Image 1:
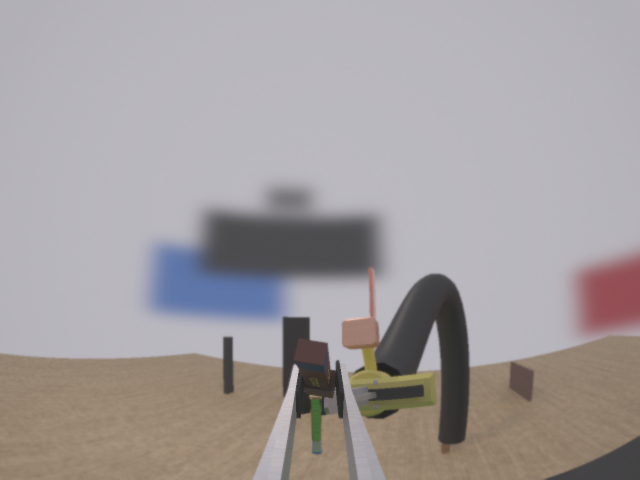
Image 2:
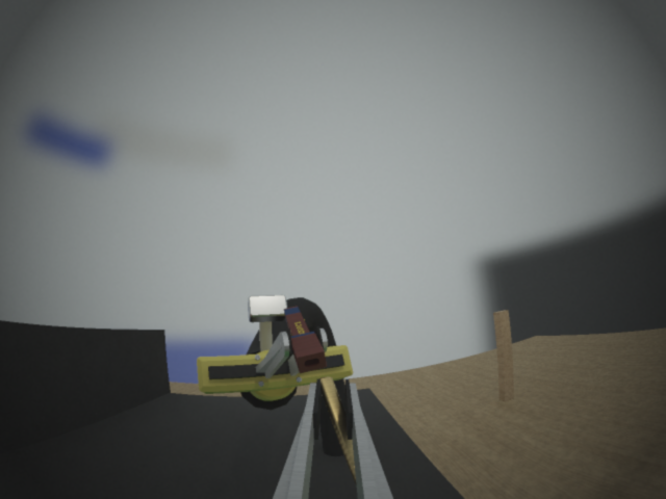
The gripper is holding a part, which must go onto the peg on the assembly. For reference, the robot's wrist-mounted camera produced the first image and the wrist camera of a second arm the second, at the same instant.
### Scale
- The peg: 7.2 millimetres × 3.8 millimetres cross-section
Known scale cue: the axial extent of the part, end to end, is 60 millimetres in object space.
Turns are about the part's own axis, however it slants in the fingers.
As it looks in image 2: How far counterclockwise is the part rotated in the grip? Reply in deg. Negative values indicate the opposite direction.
11
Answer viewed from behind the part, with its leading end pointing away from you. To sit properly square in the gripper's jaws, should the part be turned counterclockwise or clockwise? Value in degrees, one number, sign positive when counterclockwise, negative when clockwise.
11
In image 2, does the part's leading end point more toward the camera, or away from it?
Toward
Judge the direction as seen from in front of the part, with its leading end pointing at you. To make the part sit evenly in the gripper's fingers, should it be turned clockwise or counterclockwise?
Clockwise
